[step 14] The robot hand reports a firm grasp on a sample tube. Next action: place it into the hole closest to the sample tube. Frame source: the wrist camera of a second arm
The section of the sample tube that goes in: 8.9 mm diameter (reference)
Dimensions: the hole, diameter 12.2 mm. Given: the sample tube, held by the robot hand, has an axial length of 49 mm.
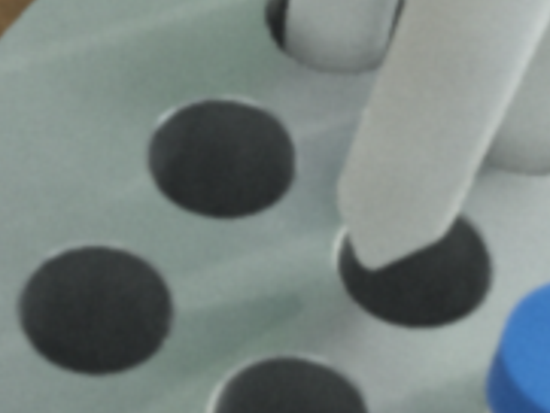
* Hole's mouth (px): (414, 261)
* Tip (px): (371, 256)
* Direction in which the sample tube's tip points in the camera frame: [-0.04, 0.44, 0.90]
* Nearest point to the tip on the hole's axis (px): (420, 240)
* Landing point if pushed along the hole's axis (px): (366, 278)
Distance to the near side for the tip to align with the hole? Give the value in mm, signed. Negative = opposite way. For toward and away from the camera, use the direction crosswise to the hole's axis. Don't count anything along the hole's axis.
-3
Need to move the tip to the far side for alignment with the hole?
Yes
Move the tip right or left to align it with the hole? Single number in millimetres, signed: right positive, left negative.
3
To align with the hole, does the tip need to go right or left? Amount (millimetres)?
Right, 3 mm
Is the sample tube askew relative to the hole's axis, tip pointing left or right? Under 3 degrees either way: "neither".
Left
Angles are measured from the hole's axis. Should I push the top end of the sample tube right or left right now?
Left
